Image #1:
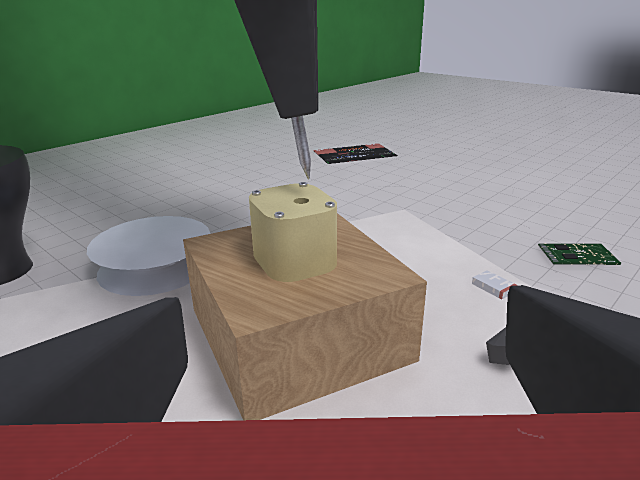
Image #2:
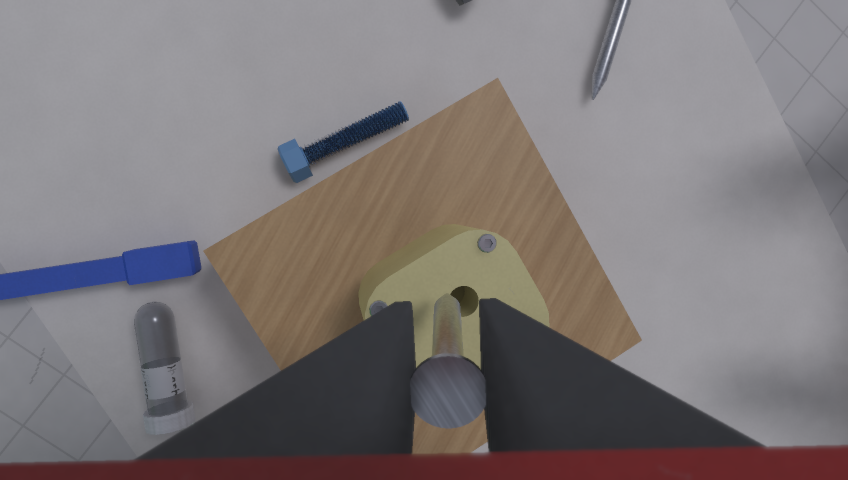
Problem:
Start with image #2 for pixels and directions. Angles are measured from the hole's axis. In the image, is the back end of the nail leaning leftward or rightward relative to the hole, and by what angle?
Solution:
Leftward, 11°
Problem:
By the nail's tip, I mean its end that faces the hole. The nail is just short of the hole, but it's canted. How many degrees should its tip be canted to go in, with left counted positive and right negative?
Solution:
+11°
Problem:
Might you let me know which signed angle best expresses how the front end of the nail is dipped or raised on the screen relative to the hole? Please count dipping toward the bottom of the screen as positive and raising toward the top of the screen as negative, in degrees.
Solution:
-11°
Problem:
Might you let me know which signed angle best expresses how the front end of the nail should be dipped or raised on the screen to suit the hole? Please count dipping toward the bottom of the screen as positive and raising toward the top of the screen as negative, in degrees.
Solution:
+11°
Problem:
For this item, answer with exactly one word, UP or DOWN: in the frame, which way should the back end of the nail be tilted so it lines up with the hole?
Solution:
UP
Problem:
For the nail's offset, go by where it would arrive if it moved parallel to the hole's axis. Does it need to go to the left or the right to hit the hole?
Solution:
right
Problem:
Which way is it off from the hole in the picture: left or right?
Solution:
Left
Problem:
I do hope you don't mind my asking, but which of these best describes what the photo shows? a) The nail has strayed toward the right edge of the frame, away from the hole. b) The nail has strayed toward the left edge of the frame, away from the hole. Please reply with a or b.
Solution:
b
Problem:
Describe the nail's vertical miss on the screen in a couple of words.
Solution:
Too far up
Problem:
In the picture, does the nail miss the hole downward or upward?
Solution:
It misses upward in the picture.
